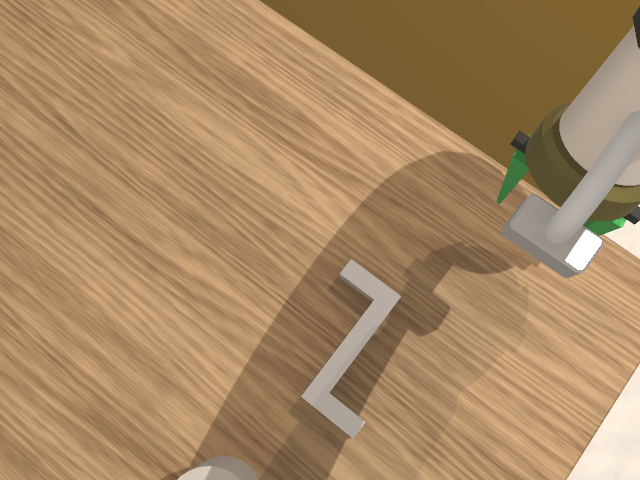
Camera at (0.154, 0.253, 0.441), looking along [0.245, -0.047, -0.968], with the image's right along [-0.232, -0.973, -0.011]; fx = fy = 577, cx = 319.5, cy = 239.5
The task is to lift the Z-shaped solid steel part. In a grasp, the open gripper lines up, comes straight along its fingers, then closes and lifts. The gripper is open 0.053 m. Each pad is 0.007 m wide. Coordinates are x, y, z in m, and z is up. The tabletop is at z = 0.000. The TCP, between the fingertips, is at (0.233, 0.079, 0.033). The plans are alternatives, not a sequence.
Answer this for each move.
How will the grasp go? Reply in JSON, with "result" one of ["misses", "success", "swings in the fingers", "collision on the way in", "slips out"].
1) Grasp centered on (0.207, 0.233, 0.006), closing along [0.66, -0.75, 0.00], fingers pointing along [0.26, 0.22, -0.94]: {"result": "collision on the way in"}
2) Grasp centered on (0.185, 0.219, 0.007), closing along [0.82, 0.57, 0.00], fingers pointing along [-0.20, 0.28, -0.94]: {"result": "success"}
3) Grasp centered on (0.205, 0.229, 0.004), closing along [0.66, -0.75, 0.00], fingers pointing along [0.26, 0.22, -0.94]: {"result": "collision on the way in"}
